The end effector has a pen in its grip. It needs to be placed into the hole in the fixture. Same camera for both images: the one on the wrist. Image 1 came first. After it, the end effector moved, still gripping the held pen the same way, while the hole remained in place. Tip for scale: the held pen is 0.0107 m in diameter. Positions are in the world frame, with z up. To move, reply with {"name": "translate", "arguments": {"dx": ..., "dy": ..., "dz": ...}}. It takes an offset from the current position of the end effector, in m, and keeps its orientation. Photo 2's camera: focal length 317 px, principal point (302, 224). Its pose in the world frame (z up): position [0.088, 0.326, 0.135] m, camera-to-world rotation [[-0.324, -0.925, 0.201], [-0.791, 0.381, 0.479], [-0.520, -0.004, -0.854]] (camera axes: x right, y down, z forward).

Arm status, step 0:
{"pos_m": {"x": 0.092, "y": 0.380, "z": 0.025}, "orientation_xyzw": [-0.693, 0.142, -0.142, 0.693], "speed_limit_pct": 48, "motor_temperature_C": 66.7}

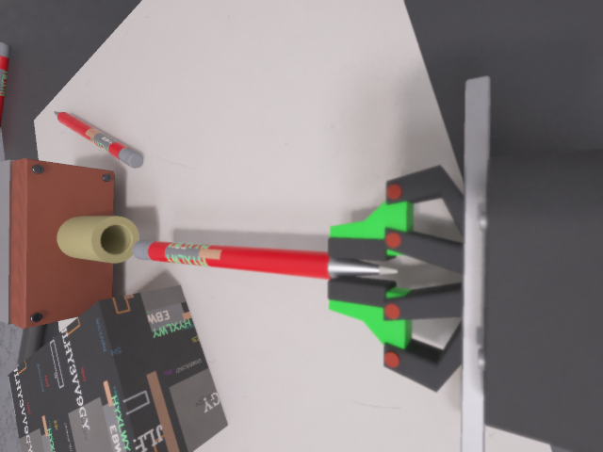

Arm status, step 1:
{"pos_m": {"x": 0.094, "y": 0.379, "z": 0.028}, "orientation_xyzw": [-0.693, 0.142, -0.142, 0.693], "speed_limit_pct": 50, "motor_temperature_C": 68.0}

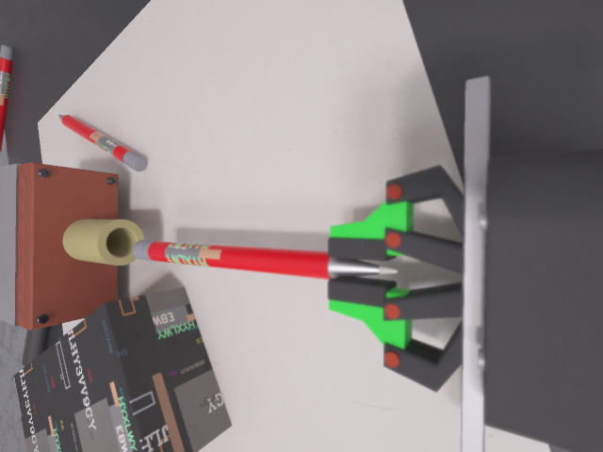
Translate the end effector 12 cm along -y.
{"name": "translate", "arguments": {"dx": 0.000, "dy": -0.120, "dz": 0.000}}
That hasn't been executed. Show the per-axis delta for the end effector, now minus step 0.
{"x": 0.002, "y": -0.001, "z": 0.003}
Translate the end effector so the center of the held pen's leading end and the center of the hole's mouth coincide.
{"name": "translate", "arguments": {"dx": 0.010, "dy": 0.015, "dz": 0.000}}
